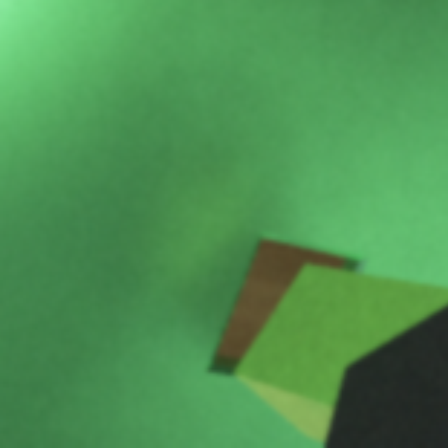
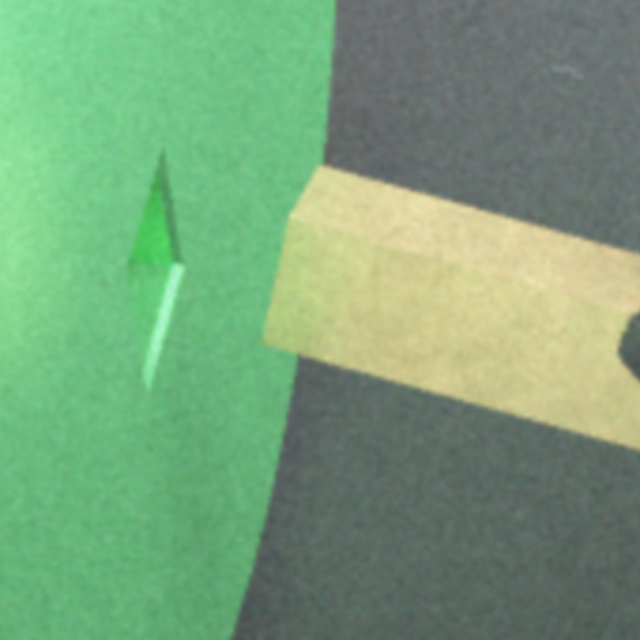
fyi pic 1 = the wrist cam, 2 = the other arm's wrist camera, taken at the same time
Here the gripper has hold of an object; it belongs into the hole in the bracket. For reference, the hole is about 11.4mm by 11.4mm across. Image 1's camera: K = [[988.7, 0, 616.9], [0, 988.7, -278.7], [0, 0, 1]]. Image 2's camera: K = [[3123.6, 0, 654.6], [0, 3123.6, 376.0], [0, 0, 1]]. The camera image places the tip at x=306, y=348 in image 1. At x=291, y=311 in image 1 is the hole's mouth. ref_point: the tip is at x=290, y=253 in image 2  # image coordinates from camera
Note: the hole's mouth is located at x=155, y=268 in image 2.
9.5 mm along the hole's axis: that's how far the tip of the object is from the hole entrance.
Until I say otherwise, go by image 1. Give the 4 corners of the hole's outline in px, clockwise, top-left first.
x=264, y=238, x=362, y=261, x=318, y=382, x=213, y=366
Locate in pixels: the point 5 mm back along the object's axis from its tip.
x=335, y=356
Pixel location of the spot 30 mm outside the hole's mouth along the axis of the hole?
x=424, y=429
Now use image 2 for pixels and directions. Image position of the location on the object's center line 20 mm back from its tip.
x=560, y=329
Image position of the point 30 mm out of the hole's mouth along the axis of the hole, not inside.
x=573, y=300
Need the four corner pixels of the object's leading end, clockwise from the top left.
x=319, y=165, x=291, y=287, x=261, y=343, x=289, y=217
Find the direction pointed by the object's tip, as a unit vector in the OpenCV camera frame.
[-0.96, -0.27, -0.01]
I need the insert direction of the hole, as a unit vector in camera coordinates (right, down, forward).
[-0.99, -0.08, 0.07]
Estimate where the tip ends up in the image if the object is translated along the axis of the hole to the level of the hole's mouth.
x=159, y=243
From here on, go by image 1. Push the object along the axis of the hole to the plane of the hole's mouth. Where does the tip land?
x=272, y=316
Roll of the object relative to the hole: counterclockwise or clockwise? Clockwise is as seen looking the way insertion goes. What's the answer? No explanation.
Clockwise
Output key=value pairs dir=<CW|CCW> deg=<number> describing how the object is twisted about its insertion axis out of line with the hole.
dir=CW deg=23
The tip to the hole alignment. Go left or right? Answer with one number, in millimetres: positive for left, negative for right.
-1.9
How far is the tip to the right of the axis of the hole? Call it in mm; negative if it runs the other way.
-1.9
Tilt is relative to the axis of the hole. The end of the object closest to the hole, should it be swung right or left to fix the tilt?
It should be swung right.
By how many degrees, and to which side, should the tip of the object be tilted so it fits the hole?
9° to the right
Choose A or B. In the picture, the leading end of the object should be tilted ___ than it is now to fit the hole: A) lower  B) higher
B
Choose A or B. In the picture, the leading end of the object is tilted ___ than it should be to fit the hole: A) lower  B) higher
A
